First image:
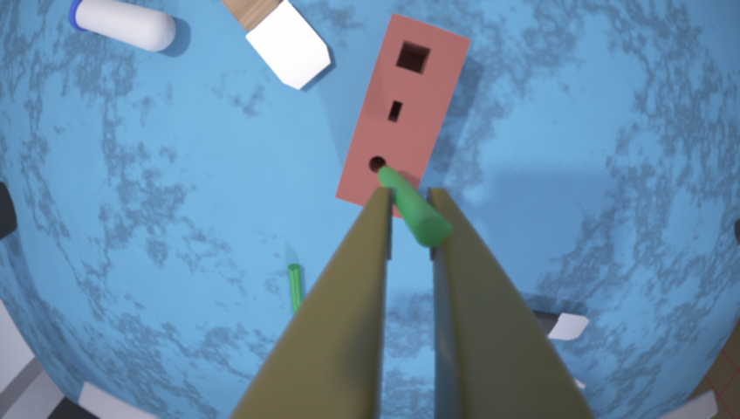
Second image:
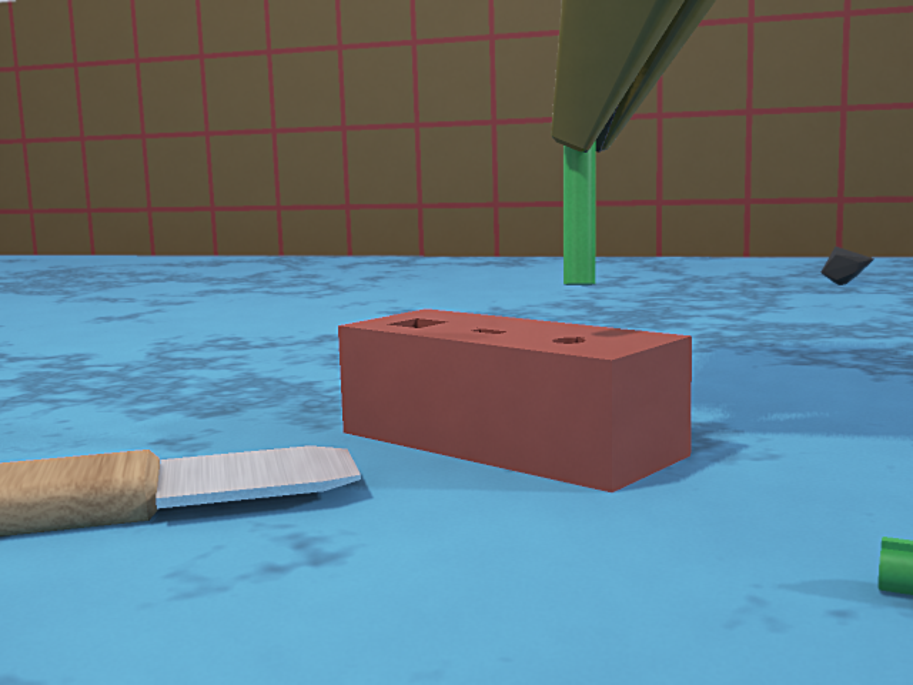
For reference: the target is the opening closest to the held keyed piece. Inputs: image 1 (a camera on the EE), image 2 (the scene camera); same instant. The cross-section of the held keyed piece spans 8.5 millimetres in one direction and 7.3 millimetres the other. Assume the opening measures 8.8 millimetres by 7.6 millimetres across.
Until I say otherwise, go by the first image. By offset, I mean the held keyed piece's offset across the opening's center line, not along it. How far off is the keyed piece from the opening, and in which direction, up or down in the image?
1.3 mm down
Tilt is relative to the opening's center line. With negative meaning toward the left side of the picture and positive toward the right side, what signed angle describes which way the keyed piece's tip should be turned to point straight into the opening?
+11°
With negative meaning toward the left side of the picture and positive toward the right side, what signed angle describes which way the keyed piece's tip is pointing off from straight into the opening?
-11°
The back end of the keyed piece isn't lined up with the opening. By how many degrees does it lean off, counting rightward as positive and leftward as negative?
+11°
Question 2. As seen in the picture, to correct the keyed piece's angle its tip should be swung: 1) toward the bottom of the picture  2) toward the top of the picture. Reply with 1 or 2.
2
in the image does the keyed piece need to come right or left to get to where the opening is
left
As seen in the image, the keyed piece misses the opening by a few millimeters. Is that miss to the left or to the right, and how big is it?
To the right, 4.4 mm
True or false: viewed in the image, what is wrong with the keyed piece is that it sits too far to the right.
True
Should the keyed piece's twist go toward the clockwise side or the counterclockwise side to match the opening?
clockwise
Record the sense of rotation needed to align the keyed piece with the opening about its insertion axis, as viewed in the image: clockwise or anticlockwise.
clockwise
